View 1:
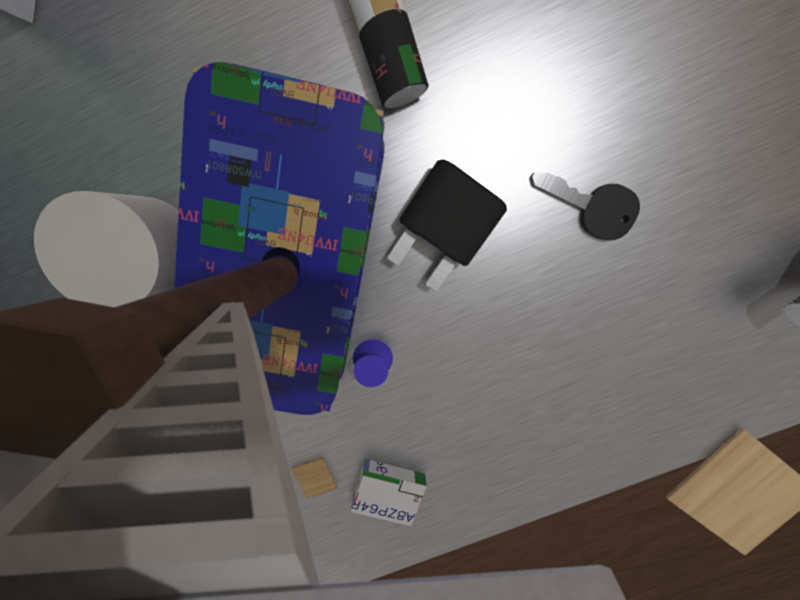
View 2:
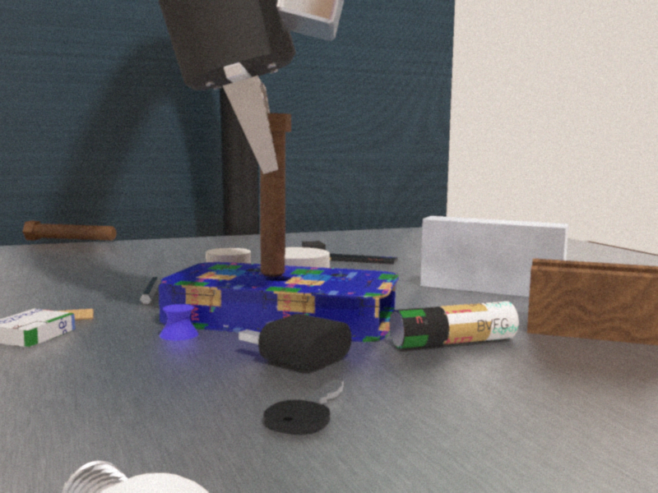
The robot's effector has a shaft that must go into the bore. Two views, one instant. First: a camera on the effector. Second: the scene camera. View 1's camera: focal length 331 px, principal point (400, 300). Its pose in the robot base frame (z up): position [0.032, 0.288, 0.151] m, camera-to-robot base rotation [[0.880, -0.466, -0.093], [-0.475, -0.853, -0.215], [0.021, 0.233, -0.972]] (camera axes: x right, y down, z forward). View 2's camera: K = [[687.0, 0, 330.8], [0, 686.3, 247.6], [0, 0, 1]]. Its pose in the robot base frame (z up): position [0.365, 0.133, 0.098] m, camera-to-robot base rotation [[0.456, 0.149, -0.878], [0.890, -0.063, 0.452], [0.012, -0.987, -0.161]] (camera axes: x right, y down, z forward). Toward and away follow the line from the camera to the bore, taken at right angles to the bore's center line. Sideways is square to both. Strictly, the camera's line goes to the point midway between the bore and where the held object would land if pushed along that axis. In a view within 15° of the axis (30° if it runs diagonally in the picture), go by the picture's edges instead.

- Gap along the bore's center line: 2.2 mm
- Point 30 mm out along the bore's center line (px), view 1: (251, 278)
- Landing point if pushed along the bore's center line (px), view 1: (282, 274)
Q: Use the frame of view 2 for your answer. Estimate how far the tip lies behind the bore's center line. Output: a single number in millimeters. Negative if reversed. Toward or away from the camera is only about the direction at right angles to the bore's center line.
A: -0.1
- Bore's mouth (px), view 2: (278, 278)
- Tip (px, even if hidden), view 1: (280, 274)
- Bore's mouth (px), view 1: (280, 266)
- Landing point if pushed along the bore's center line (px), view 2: (272, 278)
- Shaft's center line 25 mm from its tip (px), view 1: (256, 286)
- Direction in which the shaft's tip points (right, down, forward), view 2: [-0.01, 0.99, 0.16]
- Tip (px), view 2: (272, 275)
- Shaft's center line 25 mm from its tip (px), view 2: (272, 234)
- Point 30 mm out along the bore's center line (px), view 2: (278, 230)
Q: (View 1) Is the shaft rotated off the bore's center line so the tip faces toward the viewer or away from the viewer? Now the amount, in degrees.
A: 0°
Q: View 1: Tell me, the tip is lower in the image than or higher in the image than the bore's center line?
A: Lower
